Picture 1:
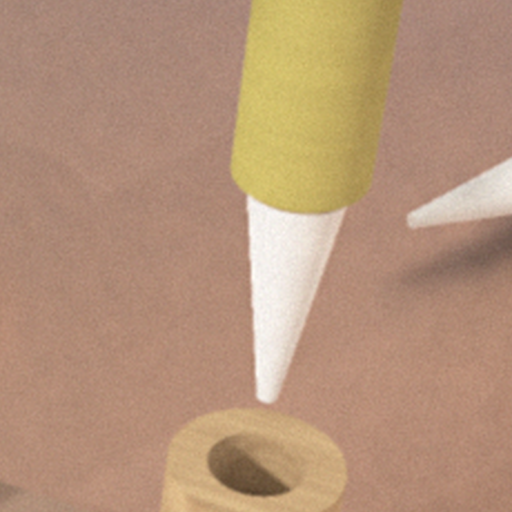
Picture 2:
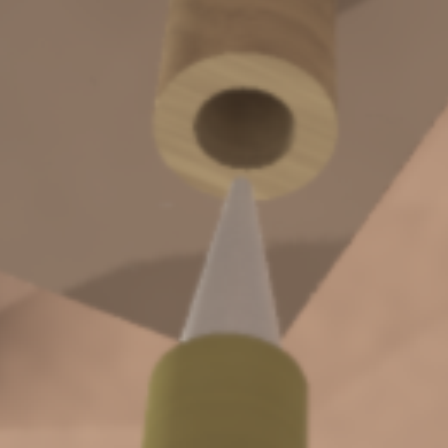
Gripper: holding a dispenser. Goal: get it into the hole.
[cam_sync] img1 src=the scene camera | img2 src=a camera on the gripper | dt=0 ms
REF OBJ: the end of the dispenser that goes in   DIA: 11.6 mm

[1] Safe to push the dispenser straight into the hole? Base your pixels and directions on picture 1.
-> Yes. It's lined up and straight, so slide it straight in.
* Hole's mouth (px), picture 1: [257, 464]
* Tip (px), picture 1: [267, 396]
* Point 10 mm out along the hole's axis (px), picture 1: [266, 399]
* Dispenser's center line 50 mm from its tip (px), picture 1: [323, 23]
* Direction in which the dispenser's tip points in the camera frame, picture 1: [-0.01, 0.76, 0.65]
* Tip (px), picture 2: [241, 185]
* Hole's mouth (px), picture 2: [245, 129]
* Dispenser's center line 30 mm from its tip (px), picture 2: [229, 380]
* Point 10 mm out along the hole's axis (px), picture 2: [241, 182]
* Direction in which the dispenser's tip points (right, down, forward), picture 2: [0.04, -0.52, 0.85]
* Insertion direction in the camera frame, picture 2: [0.04, -0.52, 0.85]
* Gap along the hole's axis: 10.5 mm
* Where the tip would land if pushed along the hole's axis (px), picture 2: [245, 128]
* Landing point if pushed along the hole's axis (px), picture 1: [257, 464]
